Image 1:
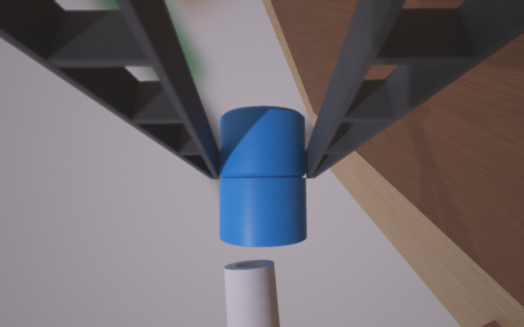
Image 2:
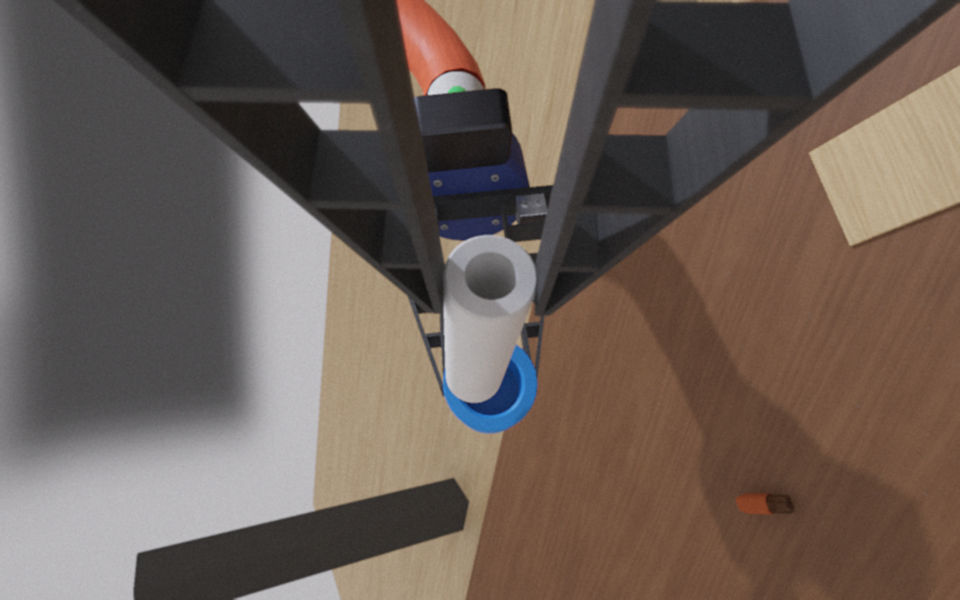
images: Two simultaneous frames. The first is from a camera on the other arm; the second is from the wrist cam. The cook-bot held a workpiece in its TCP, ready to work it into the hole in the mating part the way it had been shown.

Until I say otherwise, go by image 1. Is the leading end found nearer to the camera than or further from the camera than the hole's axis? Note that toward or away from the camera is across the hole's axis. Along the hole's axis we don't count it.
nearer

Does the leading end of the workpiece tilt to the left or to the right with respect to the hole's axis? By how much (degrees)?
left, 4°

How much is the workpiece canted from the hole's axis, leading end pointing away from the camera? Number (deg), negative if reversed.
7

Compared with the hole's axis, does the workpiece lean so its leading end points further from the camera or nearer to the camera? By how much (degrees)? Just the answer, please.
further, 7°

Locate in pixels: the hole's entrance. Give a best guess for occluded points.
[263, 236]

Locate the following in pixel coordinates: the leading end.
[249, 264]

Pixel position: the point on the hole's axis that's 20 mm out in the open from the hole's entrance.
[263, 281]

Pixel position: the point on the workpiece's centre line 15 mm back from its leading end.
[251, 300]

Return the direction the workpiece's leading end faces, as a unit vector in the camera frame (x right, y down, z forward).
[-0.09, -0.98, 0.18]

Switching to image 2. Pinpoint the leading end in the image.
[474, 374]

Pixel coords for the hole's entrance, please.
[490, 382]

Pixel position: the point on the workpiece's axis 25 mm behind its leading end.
[477, 356]

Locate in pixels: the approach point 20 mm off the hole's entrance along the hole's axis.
[490, 376]

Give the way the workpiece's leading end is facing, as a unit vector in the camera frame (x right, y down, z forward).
[-0.06, 0.40, 0.92]

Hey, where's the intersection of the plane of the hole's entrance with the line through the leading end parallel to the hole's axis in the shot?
[474, 378]

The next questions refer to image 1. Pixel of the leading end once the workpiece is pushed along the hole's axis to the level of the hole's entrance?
[249, 238]

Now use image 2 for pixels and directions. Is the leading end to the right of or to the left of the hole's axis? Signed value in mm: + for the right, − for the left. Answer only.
-7

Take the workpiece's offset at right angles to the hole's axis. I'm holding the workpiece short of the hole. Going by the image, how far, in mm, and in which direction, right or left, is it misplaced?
7 mm, left

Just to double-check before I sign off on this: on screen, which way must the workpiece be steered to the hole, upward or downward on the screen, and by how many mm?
Downward, 2 mm

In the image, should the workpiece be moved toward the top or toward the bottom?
Bottom
